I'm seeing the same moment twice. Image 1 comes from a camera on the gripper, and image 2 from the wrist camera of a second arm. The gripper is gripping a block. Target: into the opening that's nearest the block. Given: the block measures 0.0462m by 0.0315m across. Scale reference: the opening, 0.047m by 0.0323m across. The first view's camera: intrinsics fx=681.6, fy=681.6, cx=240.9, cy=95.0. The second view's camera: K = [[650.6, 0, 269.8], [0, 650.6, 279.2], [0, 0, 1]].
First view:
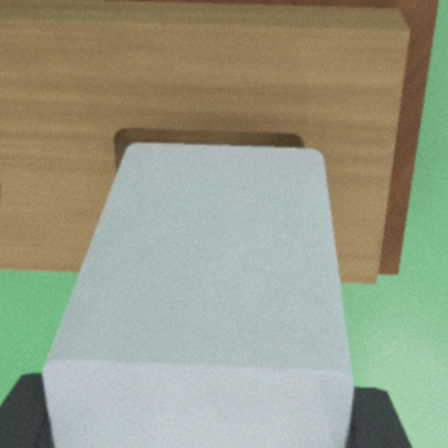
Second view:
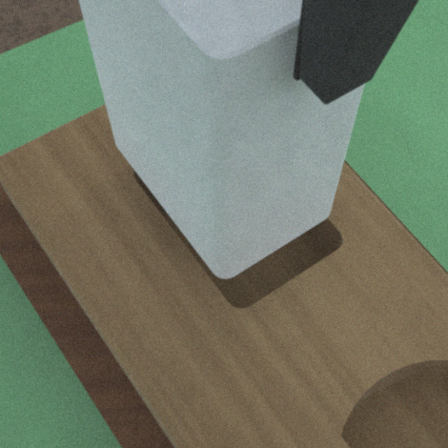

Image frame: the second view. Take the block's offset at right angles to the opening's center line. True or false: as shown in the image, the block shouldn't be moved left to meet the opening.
True
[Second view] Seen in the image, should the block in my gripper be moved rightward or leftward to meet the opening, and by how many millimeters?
Rightward, 3.6 mm
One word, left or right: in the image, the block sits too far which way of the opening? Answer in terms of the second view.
left
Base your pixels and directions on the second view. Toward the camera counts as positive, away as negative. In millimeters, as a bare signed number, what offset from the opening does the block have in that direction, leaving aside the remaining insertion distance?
-2.8
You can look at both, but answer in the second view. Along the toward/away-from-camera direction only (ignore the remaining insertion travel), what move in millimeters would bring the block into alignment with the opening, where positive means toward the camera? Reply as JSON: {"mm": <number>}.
{"mm": 2.8}
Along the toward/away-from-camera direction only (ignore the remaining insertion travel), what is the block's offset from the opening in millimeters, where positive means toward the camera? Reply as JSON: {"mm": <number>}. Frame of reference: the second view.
{"mm": -2.8}
